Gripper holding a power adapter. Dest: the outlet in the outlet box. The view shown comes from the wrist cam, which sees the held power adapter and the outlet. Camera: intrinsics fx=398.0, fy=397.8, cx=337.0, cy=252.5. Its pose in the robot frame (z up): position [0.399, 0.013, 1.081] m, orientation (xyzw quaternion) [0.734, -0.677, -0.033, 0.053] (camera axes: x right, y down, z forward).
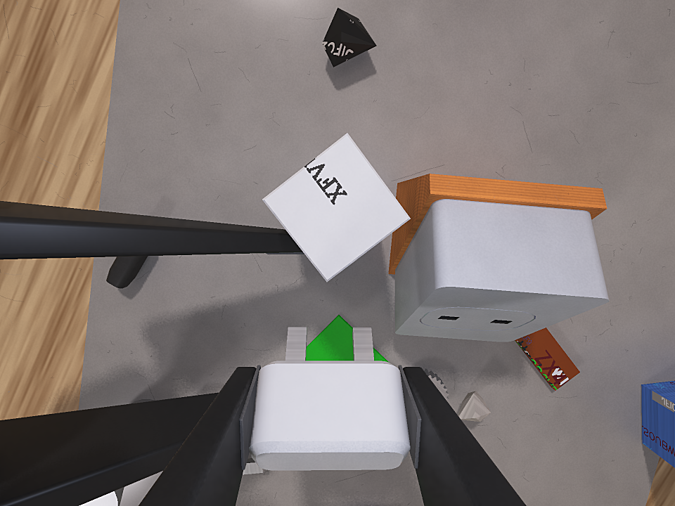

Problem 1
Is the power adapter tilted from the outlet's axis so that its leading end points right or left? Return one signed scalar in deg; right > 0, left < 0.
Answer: -7
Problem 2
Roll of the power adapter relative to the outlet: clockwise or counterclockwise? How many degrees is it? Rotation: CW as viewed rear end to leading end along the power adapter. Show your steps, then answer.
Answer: Across its leading end, its midline runs from [288, 329] to [370, 329]
Matched to the outlet, that would run from [288, 328] to [370, 330]
So it's rolled about 2° counterclockwise
=> Counterclockwise, 2 degrees
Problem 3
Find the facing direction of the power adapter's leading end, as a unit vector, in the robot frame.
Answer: [0.62, 0.05, -0.78]
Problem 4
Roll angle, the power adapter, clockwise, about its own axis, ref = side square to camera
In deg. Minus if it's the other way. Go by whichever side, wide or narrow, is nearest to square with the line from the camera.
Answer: 1
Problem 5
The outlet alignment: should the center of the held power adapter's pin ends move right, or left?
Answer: Right
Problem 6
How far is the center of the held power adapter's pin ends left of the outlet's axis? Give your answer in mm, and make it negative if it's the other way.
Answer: 53.7
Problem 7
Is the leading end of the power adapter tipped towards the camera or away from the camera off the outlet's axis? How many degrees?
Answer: Away, 20 degrees
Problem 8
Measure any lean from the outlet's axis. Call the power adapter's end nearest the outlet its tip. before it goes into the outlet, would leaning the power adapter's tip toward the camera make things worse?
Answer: no
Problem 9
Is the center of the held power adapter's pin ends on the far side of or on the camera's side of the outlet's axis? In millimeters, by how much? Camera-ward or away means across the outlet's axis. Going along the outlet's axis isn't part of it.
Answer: Camera's side, 34.1 mm
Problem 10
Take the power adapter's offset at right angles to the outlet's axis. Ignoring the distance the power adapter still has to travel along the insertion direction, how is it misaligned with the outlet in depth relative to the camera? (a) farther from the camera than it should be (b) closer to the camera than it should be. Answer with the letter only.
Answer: b
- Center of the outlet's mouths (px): [474, 319]
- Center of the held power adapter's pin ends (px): [329, 329]
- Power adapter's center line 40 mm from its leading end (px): [329, 453]
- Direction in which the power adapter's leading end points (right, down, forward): [-0.01, -0.72, 0.70]
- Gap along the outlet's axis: 12.8 mm
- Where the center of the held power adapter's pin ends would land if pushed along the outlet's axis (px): [332, 293]
